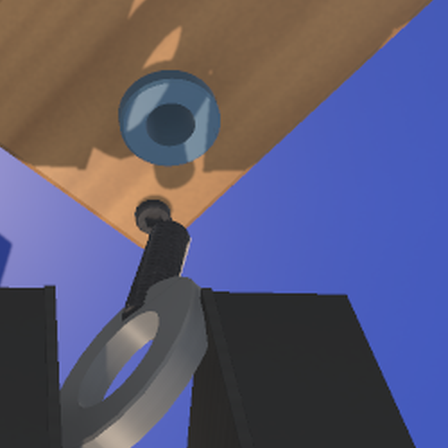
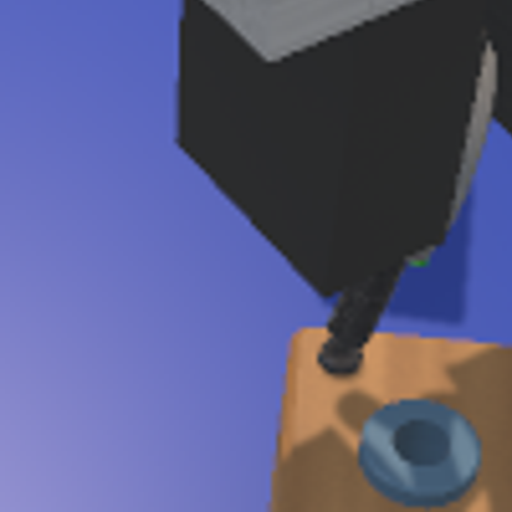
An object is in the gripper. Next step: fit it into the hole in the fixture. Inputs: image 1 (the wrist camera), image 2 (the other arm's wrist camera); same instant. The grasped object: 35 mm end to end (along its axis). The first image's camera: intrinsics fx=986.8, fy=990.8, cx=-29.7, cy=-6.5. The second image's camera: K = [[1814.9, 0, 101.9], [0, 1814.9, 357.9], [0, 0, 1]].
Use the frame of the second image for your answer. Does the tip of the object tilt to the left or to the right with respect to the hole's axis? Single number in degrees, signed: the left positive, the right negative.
13
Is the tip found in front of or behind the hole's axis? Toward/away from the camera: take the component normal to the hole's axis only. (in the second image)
Behind
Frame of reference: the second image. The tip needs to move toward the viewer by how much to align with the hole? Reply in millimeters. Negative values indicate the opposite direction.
9
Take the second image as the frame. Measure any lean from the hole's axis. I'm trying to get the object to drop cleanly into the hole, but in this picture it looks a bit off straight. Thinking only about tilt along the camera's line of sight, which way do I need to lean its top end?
Toward the camera
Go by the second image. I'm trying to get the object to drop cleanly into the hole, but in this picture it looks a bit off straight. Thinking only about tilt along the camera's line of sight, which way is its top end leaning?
Away from the camera
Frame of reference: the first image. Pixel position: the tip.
(170, 236)
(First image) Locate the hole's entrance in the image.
(170, 124)
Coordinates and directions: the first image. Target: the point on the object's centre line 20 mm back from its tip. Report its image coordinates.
(137, 341)
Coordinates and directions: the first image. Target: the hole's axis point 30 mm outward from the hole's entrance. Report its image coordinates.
(210, 284)
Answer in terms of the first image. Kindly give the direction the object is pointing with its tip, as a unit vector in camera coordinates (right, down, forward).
[0.36, -0.35, 0.87]
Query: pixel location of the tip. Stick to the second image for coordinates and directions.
(347, 333)
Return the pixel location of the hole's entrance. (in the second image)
(422, 443)
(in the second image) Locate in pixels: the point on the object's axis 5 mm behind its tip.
(364, 297)
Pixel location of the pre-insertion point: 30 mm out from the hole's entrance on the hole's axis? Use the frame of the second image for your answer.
(469, 240)
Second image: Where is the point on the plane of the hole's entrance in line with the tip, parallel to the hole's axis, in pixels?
(342, 360)
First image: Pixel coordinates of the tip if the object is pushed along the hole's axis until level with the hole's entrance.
(166, 214)
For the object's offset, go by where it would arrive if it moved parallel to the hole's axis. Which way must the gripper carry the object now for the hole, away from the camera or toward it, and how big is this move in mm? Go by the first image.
Toward the camera, 13 mm.
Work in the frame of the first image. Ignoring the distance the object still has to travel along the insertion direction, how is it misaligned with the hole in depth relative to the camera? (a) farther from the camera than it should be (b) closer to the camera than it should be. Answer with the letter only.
a
